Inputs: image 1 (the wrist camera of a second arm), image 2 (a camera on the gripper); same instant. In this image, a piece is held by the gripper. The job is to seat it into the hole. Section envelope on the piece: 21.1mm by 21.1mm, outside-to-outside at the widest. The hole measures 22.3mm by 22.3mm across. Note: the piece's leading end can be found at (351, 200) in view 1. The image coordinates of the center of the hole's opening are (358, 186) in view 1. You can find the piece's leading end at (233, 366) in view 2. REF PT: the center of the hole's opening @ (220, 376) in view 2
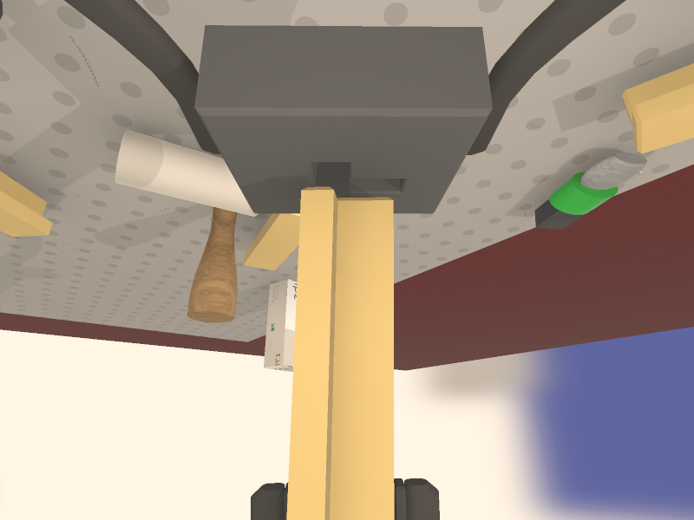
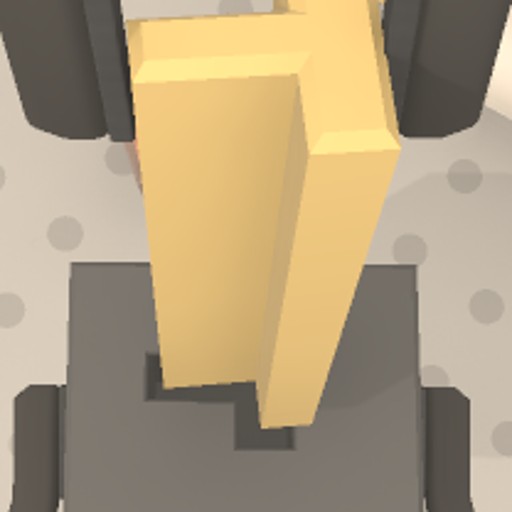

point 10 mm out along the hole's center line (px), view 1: (358, 223)
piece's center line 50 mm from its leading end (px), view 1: (347, 408)
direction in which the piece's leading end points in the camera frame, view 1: [0.02, -0.98, 0.18]
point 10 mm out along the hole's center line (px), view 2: (220, 360)
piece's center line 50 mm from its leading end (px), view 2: (245, 206)
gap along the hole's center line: 3 mm
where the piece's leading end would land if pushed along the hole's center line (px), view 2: (232, 371)
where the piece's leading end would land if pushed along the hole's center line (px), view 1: (351, 187)

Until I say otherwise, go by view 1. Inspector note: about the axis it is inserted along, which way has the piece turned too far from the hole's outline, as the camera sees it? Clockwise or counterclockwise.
counterclockwise

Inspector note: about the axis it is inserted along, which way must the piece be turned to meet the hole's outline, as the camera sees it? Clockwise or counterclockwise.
clockwise

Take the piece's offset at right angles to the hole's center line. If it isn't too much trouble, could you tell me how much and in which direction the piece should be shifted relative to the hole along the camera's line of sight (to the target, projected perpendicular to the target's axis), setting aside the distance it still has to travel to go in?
1 mm toward the camera

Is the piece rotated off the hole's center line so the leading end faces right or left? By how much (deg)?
right, 1°

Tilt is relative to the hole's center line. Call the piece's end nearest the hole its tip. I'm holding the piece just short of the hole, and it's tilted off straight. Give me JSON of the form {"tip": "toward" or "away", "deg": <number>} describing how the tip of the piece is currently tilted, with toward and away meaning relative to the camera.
{"tip": "toward", "deg": 6}

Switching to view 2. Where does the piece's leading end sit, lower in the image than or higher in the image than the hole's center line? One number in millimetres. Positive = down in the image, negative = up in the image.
-1

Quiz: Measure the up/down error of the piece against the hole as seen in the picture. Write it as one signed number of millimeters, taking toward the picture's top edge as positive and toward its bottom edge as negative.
+1 mm

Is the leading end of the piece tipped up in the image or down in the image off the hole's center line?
down

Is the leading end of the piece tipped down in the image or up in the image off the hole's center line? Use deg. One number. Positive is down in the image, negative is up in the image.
+6
